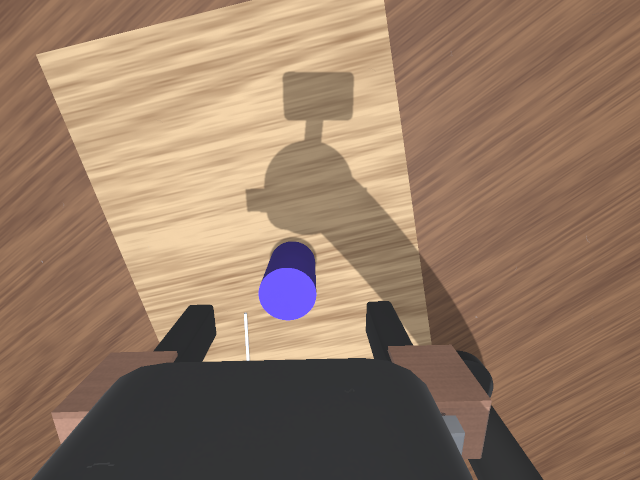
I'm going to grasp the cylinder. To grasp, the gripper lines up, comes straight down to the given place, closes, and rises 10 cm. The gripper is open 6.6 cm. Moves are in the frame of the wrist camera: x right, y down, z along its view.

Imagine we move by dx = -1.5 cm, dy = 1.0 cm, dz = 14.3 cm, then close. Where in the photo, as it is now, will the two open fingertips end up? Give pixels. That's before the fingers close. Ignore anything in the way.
(252, 289) and (325, 288)

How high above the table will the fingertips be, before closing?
6.8 cm

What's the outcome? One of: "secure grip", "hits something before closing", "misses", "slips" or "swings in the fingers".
secure grip
